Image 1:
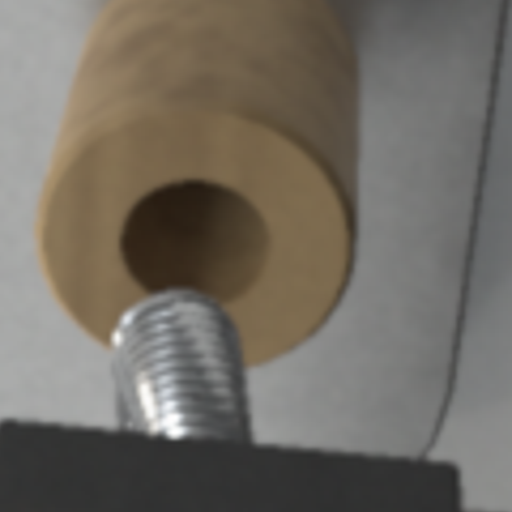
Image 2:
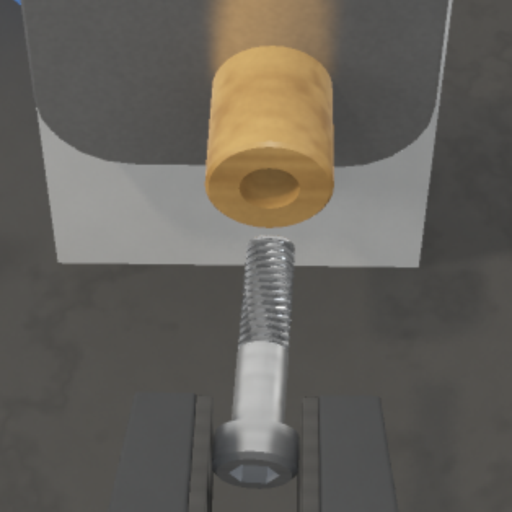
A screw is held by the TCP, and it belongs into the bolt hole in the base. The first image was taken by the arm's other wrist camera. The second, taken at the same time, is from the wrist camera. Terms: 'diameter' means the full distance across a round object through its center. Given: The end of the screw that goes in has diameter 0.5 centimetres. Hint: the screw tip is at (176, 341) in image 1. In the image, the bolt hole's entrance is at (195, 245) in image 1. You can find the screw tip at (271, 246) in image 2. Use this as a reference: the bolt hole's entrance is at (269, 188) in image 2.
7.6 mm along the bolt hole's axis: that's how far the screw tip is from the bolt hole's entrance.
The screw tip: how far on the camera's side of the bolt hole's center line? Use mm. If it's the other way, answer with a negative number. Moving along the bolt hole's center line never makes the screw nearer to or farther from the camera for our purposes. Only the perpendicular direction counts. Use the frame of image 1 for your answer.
0

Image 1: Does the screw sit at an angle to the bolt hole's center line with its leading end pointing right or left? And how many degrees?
Left, 9°

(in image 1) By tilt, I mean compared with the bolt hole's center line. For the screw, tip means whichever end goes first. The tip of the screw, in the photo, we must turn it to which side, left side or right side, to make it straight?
right
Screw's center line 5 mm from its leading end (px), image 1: (184, 423)
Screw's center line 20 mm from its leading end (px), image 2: (256, 445)
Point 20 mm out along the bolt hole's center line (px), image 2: (264, 355)
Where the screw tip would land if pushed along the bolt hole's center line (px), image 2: (272, 187)
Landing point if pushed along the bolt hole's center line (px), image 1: (192, 238)
